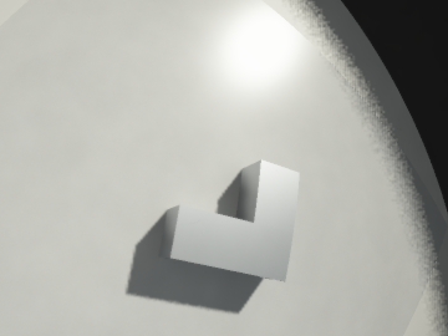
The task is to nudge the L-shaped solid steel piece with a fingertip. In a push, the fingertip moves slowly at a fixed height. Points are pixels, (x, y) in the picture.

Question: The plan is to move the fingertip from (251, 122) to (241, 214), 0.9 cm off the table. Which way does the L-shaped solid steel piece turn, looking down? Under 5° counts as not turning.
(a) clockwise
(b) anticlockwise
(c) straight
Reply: c
